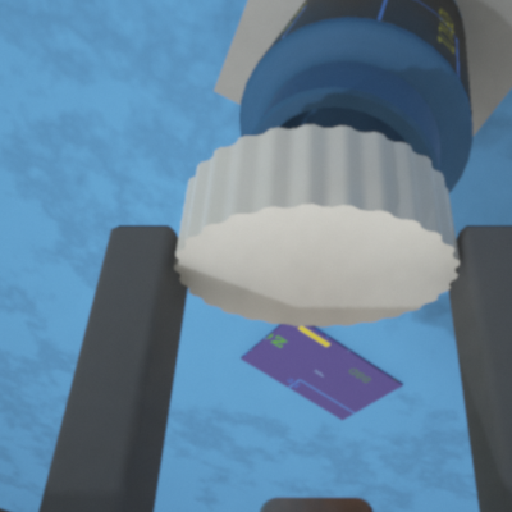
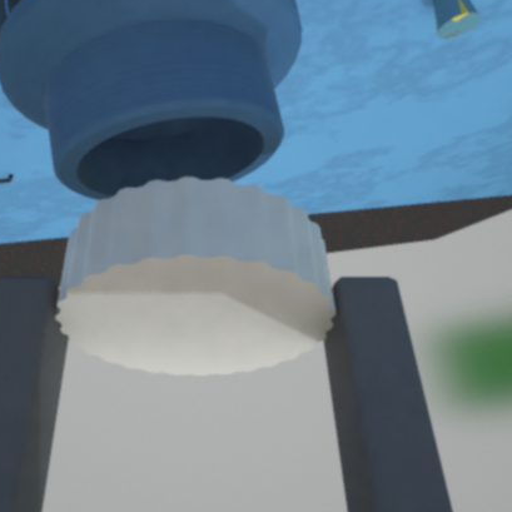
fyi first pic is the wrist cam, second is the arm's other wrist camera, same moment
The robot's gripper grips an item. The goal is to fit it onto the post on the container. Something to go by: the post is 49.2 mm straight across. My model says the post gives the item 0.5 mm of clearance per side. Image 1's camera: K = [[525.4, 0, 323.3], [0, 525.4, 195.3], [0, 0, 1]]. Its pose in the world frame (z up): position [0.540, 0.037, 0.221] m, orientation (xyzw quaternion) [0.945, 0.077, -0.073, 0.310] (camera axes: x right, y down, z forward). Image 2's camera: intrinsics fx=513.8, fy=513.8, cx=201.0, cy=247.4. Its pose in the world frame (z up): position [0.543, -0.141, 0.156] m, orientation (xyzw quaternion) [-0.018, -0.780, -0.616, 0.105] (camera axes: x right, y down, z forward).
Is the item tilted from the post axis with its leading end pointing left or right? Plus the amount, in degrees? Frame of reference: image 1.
Left, 15°
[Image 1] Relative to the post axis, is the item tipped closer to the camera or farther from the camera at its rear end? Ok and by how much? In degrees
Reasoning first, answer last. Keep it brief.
Leading end at [317, 209]
10 mm back along its center line: [317, 251]
If it were straight, that would be at [307, 240]
The difference has a component of 11.1 px farther from the camera
At about 3.69 px/mm, that's 11.1 / 3.69 = 3.0 mm
Its rear end leans asin(3.0 / 10) = 17° that way, so its leading end points closer to the camera
Answer: Farther, 17°
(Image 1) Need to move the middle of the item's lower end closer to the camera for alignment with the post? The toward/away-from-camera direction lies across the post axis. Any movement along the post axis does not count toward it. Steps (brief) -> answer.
Image 1: leading end at [317, 209], post at [339, 180]
Image 2: leading end at [196, 260], post at [172, 163]
Let g be the gap along the axis, d the offset away from image 1's camera, and s the offset to the right in image 1
s ≈ -2.7 mm
In image 1 it looks 7.3 mm out along the axis: 0.57 g + 0.82 d + 0.01 s = 7.3
In image 2 it looks 21.4 mm out along the axis: 0.92 g - 0.37 d - 0.09 s = 21.4
Solving: g = 20.8 mm, d = -5.5 mm
Answer: No
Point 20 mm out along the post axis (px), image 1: [324, 230]
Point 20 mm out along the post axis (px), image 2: [188, 253]
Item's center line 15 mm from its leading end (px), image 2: [195, 324]
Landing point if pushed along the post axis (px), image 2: [179, 172]
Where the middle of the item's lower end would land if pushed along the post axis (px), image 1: [334, 159]
